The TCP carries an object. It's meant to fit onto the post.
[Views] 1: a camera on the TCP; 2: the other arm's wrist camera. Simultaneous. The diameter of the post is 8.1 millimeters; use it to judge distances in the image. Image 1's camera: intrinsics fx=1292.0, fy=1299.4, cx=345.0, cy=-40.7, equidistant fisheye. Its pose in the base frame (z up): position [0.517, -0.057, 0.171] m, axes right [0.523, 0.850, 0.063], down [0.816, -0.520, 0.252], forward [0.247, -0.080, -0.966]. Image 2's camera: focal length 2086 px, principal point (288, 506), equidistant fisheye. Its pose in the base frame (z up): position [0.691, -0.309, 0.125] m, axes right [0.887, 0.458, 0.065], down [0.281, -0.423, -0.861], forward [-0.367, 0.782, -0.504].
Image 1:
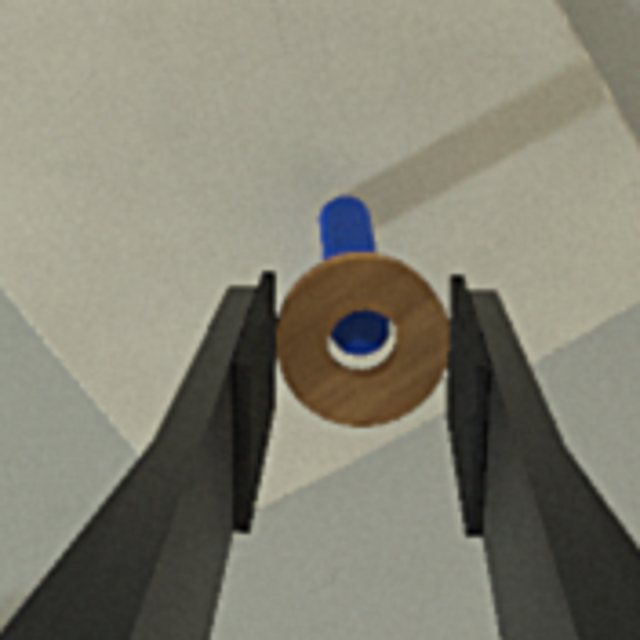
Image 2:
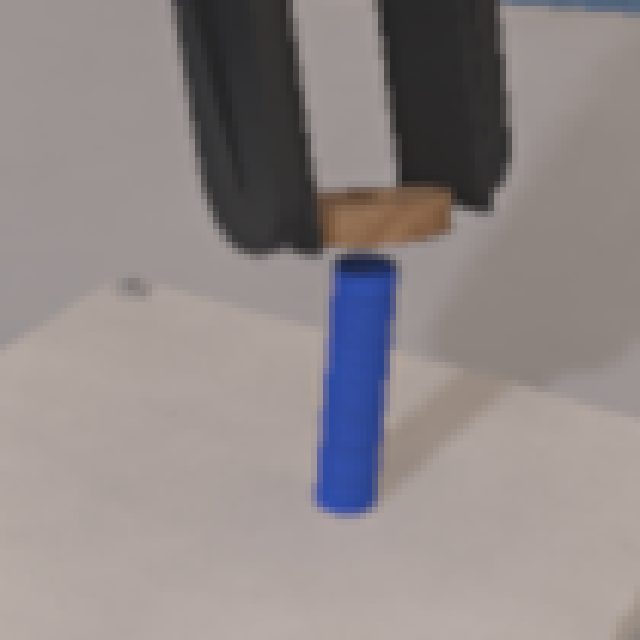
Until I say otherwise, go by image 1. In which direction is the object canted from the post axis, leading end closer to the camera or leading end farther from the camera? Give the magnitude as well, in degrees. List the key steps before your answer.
If it were straight, the object would be seen about 31° from end-on
It's seen about 15° from end-on
Its rear end leans 31 - 15 = 16° closer to the camera, so its leading end points farther from the camera
So: farther, 16 deg
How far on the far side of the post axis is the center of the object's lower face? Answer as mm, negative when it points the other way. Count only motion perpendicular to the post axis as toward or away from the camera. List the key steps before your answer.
Image 1: leading end at (360, 335), post at (360, 330)
Image 2: leading end at (361, 235), post at (366, 263)
Let g be the gap along the axis, d the offset away from image 1's camera, and s the offset to the right in image 1
s ≈ -0.1 mm
In image 1 it looks 0.6 mm out along the axis: 0.52 g + 0.86 d = 0.6
In image 2 it looks 3.4 mm out along the axis: 0.92 g - 0.29 d + 0.27 s = 3.4
Solving: g = 3.3 mm, d = -1.3 mm
So: -1.3
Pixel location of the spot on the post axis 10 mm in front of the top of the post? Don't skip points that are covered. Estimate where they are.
(366, 371)
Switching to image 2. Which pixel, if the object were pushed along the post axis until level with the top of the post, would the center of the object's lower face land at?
(359, 260)
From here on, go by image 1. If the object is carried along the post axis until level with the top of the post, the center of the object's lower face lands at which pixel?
(358, 322)
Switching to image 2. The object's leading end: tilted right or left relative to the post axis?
right
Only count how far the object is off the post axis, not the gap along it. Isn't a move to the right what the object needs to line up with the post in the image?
Yes
